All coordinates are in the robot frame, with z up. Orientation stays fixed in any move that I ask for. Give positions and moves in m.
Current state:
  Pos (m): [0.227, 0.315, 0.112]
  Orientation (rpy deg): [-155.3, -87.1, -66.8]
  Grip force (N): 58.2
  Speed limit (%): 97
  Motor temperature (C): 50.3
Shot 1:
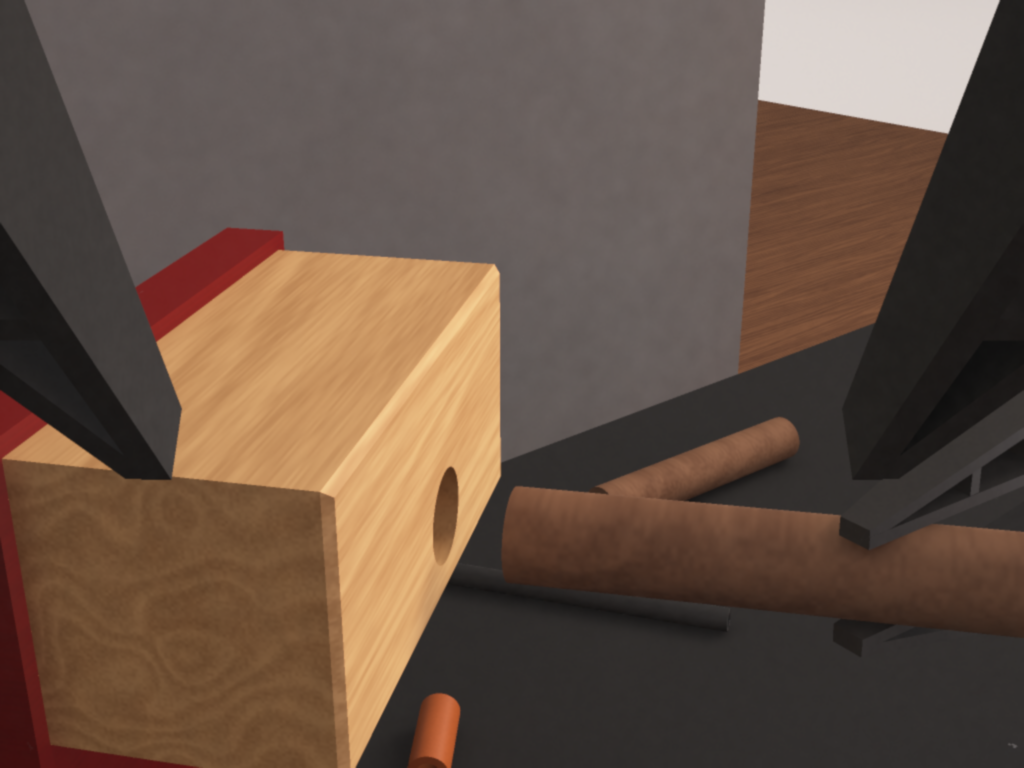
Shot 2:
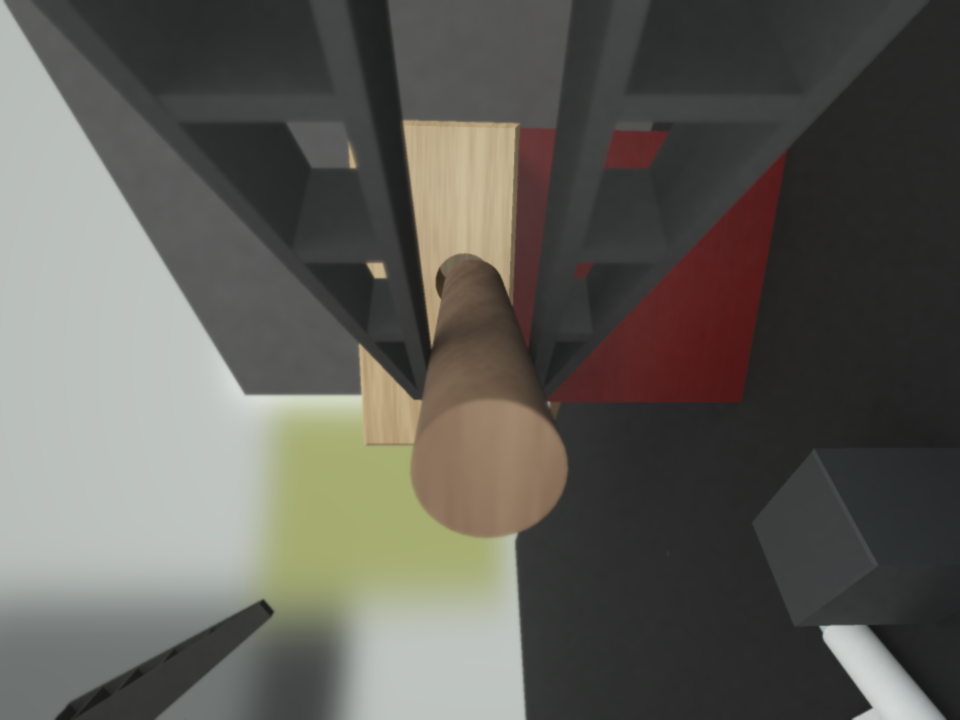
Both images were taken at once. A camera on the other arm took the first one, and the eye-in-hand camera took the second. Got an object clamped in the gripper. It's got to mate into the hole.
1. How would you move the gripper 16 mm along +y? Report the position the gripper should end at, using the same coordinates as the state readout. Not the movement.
[0.227, 0.331, 0.112]
